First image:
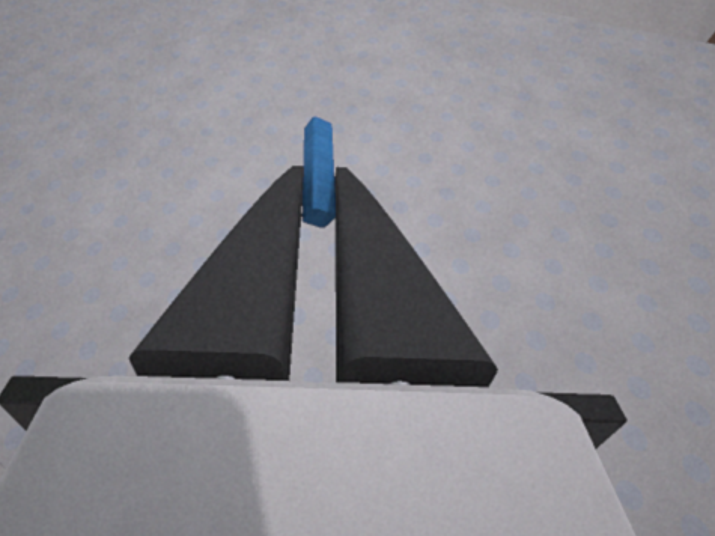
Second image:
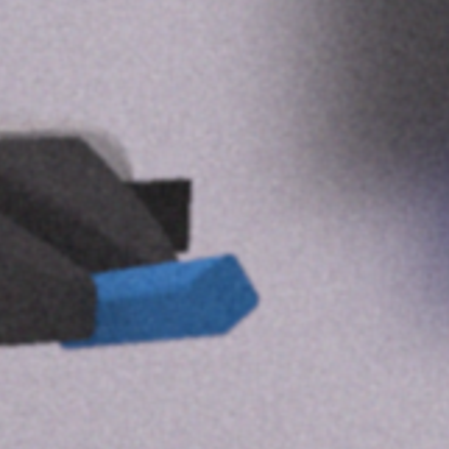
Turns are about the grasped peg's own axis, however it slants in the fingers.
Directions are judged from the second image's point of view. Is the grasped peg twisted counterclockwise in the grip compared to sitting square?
yes

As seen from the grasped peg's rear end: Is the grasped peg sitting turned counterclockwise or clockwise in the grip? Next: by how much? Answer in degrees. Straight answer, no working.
30 deg clockwise

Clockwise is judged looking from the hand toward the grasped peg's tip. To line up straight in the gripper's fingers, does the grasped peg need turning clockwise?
no

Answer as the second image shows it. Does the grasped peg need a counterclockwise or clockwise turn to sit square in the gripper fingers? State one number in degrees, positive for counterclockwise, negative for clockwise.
-30
